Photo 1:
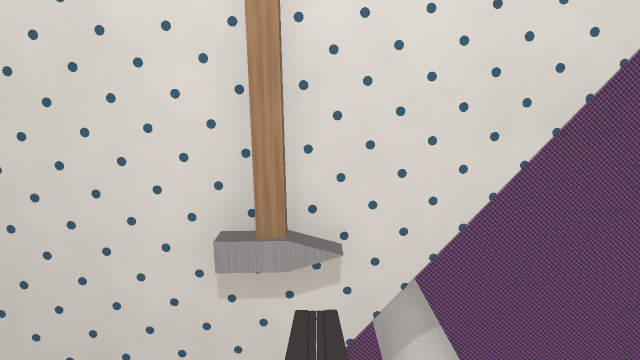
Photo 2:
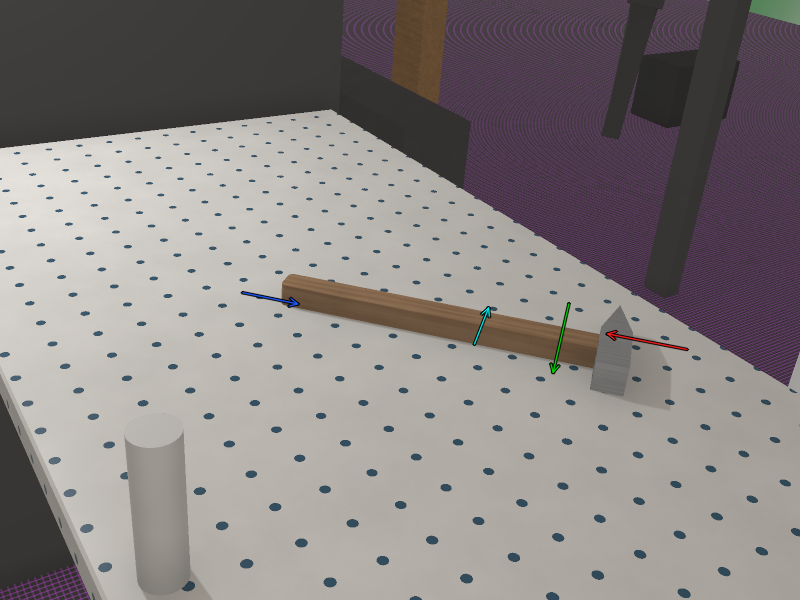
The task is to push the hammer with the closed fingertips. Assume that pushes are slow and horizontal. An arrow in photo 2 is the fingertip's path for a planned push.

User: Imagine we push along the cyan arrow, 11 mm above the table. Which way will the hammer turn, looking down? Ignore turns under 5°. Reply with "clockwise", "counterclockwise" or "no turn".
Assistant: clockwise
